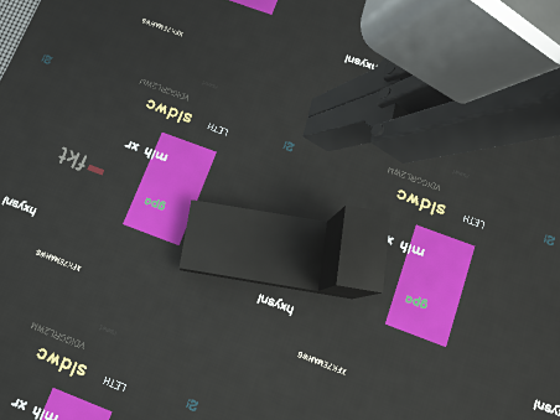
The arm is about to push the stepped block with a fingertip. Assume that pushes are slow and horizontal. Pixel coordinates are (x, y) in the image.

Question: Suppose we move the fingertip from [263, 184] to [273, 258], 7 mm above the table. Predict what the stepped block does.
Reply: It slides, and turns counterclockwise by about 25° (seen from above).
